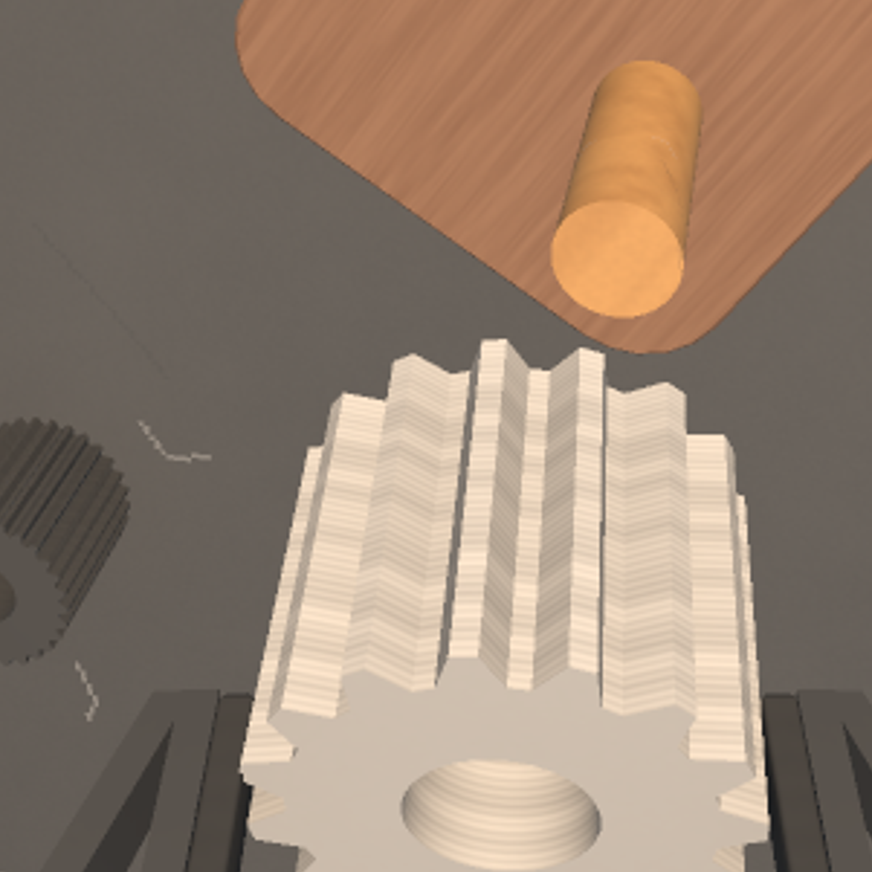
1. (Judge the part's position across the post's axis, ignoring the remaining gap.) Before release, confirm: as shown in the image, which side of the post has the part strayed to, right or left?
Left
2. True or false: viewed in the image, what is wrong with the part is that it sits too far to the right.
False
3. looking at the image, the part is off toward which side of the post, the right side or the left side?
the left side
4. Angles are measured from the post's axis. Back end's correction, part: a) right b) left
b
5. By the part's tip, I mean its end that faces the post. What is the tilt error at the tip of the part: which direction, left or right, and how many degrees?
Left, 8°
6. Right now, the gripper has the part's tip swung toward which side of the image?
Left
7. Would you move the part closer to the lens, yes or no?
Yes
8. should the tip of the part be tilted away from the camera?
yes
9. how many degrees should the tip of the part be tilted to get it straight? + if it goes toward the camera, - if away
-11°
